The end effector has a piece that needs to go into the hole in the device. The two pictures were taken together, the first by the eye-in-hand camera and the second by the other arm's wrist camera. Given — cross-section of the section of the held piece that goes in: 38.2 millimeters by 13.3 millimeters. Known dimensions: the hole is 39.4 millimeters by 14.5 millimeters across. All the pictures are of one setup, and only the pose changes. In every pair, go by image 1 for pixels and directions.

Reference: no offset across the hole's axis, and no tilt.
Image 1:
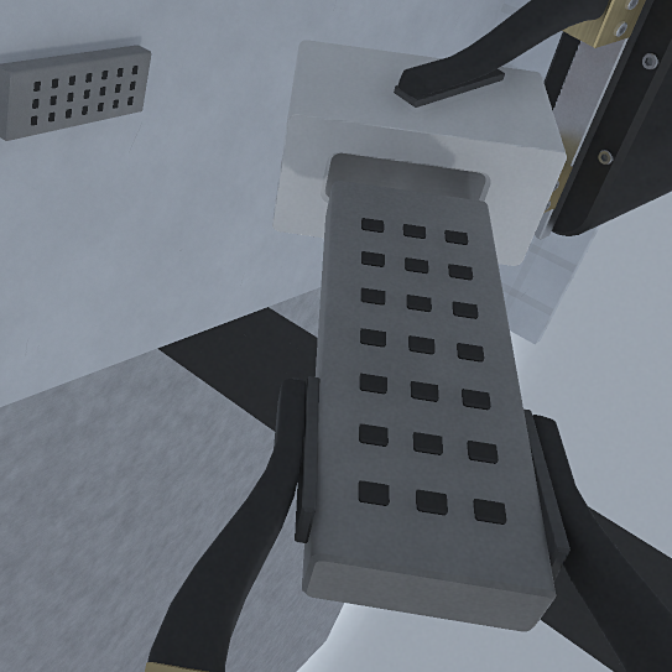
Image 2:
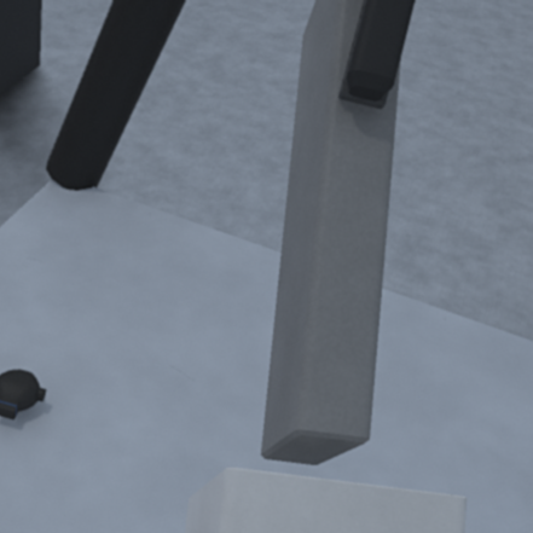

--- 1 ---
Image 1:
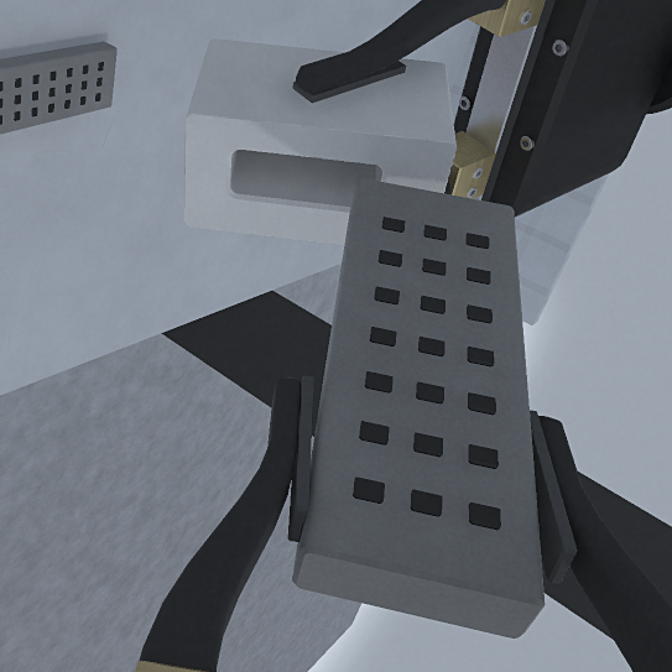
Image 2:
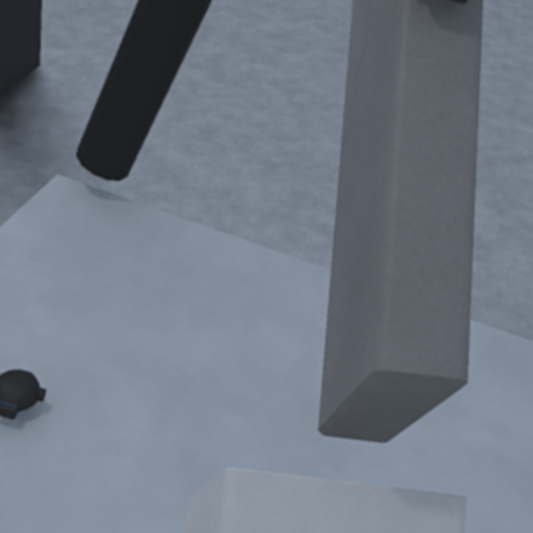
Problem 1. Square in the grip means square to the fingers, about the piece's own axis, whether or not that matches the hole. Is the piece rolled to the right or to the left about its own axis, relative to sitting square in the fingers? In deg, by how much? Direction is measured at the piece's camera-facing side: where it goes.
0°
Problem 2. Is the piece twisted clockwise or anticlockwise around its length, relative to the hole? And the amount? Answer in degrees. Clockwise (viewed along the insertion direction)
2° clockwise
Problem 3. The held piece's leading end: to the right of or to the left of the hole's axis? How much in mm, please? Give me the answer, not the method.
32 mm right
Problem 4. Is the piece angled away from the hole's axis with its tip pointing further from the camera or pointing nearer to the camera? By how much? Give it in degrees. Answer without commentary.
1° further
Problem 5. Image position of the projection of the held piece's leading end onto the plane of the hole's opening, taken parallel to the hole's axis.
(427, 182)
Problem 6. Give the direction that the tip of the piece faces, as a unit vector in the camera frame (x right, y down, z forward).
[0.20, -0.66, 0.73]

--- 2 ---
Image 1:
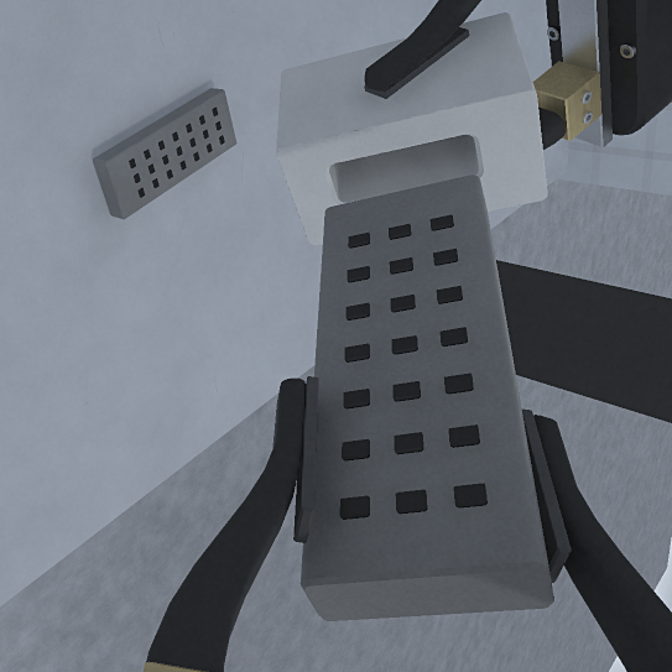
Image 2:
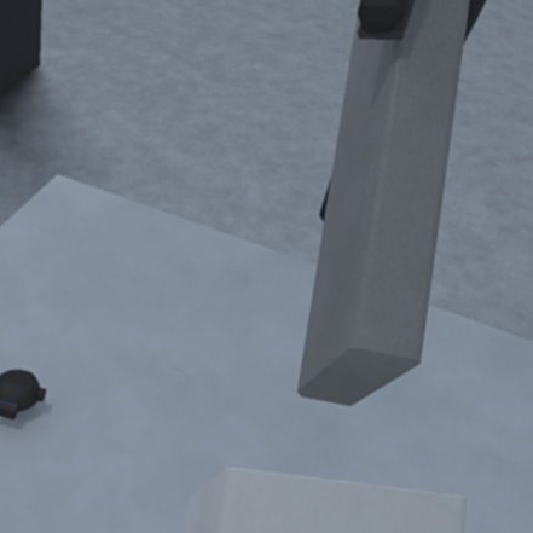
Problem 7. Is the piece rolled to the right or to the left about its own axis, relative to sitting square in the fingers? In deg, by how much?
26° left
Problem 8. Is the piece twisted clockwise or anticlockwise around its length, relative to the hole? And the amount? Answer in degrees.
2° anticlockwise
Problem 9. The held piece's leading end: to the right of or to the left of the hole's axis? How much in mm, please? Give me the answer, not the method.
1 mm left
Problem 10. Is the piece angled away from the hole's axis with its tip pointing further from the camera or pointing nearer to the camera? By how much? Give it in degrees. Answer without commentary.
4° further
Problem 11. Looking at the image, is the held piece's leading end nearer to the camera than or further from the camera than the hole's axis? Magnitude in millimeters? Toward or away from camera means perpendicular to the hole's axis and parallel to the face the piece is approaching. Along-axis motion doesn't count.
7 mm nearer
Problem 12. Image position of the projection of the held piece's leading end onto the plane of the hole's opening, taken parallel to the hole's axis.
(398, 151)
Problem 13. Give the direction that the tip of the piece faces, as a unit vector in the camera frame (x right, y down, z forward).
[0.13, -0.66, 0.74]

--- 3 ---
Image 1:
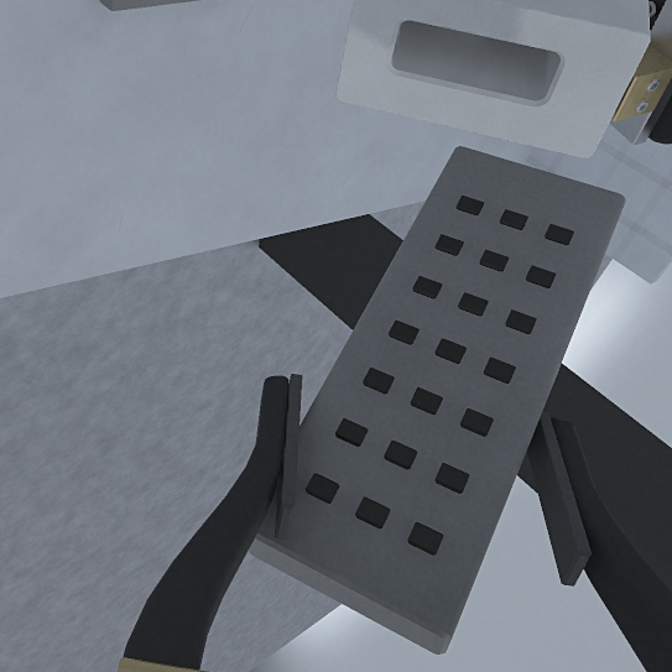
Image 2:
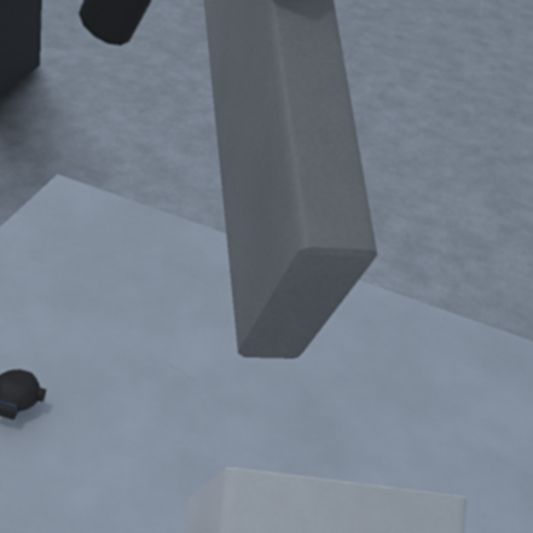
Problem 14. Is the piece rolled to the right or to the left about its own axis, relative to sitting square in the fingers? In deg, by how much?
10° left
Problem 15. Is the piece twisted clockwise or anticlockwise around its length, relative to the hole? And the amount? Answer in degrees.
7° anticlockwise
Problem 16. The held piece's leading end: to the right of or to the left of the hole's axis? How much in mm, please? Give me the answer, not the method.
18 mm right
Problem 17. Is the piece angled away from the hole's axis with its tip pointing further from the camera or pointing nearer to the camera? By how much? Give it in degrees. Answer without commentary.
7° nearer
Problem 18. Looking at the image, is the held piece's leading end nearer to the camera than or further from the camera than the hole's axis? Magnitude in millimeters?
11 mm further
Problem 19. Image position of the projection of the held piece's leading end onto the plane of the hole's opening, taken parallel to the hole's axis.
(541, 107)
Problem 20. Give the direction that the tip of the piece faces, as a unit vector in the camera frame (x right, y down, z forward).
[0.50, -0.73, 0.47]
